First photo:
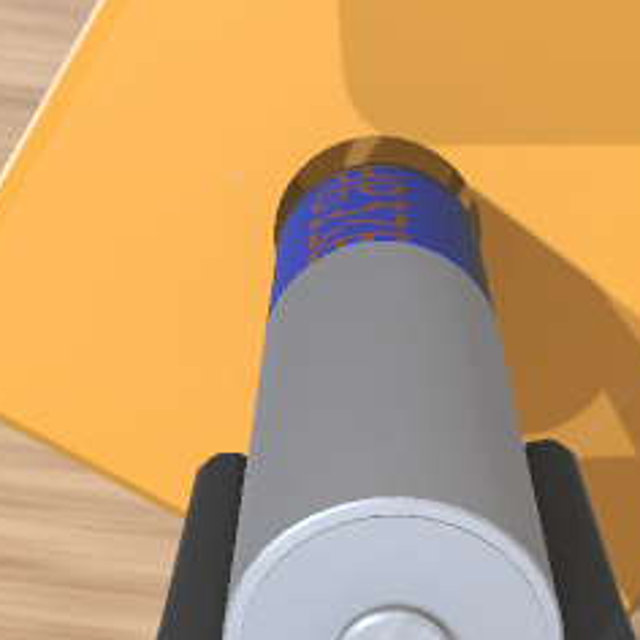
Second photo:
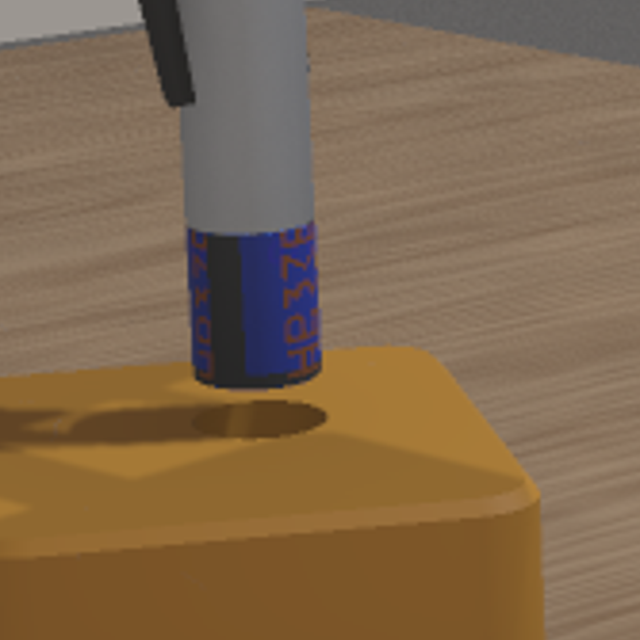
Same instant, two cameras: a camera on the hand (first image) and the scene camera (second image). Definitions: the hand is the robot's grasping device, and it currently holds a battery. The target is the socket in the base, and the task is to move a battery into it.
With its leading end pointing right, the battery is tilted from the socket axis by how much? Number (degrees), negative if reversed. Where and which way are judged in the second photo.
0
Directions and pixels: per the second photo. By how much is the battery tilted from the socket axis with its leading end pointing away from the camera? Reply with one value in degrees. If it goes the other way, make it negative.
0
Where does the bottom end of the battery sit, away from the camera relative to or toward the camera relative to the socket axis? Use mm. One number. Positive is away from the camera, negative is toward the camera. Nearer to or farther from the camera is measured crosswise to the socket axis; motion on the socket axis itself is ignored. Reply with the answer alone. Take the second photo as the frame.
0.0
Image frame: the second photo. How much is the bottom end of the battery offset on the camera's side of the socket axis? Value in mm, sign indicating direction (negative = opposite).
0.0
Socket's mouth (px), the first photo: (378,237)
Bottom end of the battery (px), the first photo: (378,259)
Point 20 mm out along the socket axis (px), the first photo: (380,312)
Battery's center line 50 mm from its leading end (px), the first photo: (388,521)
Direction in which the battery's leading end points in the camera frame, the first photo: [-0.03, -0.37, 0.93]
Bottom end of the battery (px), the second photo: (257,374)
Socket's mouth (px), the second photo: (259,419)
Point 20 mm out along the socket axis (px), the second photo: (252,282)
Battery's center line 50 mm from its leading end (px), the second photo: (240,28)
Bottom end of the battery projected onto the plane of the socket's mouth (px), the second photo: (259,419)
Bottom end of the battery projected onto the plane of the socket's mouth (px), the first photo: (377,236)
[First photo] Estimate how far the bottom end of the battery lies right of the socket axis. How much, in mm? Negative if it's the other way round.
0.0
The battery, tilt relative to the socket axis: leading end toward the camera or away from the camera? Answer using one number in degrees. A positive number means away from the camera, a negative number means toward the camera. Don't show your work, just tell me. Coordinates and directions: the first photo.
0
